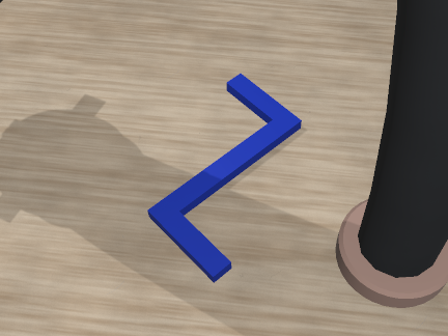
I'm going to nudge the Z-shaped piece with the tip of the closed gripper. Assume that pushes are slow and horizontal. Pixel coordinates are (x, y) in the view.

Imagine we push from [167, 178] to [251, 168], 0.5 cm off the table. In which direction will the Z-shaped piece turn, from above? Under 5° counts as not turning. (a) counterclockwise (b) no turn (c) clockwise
a
